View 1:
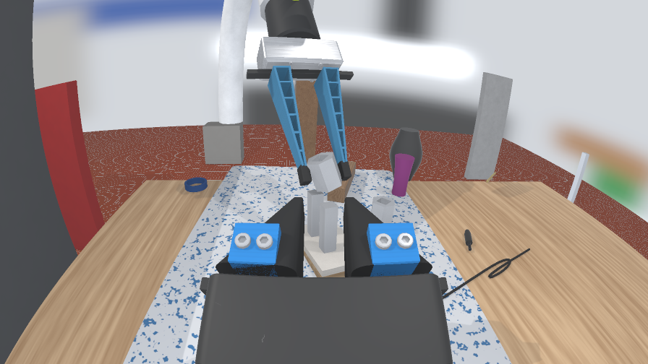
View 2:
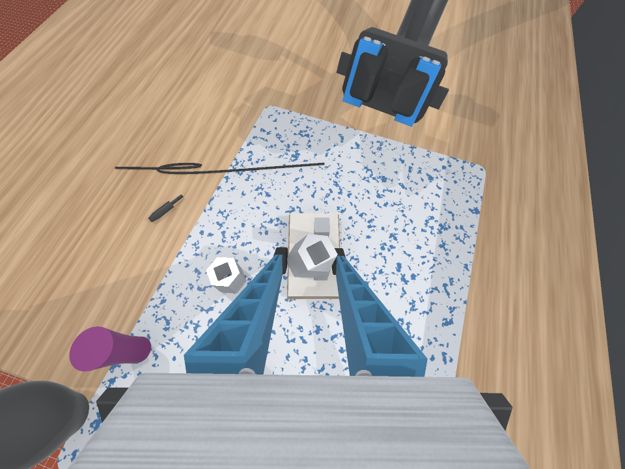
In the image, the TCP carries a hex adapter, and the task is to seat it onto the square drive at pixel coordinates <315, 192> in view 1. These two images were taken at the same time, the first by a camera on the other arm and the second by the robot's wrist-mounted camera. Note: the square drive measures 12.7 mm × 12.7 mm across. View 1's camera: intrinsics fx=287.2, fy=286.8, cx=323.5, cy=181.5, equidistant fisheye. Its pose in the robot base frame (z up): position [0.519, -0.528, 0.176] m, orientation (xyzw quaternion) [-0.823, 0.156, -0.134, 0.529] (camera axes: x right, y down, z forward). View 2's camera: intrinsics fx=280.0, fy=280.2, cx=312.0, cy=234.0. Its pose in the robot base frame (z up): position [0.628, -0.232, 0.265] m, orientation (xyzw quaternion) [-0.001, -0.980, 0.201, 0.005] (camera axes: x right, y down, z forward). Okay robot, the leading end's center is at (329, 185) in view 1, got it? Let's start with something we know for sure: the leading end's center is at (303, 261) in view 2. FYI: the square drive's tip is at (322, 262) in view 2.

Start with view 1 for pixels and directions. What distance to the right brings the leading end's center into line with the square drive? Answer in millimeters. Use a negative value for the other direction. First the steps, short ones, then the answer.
Leading end at (329, 185), square drive at (315, 192)
Gap along the axis ≈ 5.1 mm
Pushed straight on, it lands at (329, 190)
Its miss has a component of 14.0 px to the right
Scale that way ≈ 1.02 px/mm
Offset = 14.0 / 1.02 = 13.7 mm
Answer: -13.7
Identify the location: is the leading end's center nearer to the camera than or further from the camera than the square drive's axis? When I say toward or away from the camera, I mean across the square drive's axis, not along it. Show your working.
View 1: leading end at (329, 185), square drive at (315, 192)
View 2: leading end at (303, 261), square drive at (322, 262)
Let g be the gap along the axis, d the offset away from view 1's camera, and s the offset to the right in view 1
s ≈ 13.7 mm
In view 1 it looks 6.9 mm out along the axis: 0.93 g + 0.37 d - 0.01 s = 6.9
In view 2 it looks -2.0 mm out along the axis: 0.23 g - 0.95 d + 0.21 s = -2.0
Solving: g = 5.0 mm, d = 6.4 mm
Answer: Further
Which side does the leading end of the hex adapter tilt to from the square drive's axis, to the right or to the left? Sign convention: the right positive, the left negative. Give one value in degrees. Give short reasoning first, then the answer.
Leading end at (329, 185)
30 mm back along its center line: (320, 158)
If it were straight, that would be at (330, 155)
The difference has a component of 10.6 px to the left
At about 1.06 px/mm, that's 10.6 / 1.06 = 10.0 mm
Its back end leans asin(10.0 / 30) = 19° that way, so its leading end points to the right
Answer: 19
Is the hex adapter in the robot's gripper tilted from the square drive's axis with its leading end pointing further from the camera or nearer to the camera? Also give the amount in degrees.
Further, 7 degrees
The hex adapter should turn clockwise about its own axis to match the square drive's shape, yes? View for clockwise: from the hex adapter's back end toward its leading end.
Yes
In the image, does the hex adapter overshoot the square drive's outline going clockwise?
No.
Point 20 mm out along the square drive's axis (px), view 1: (315, 172)
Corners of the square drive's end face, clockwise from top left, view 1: (307, 190), (319, 189), (324, 193), (311, 195)
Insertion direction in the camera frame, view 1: [-0.03, 0.94, 0.34]
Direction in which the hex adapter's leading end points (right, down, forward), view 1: [0.31, 0.85, 0.43]
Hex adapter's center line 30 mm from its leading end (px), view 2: (318, 252)
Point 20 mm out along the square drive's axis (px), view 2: (324, 255)
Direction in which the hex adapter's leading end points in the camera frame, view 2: [-0.36, 0.27, 0.89]
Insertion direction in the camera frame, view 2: [-0.01, 0.32, 0.95]
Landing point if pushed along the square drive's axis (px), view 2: (303, 262)
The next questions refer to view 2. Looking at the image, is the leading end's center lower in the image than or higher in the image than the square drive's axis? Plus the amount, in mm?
Lower, 0.3 mm
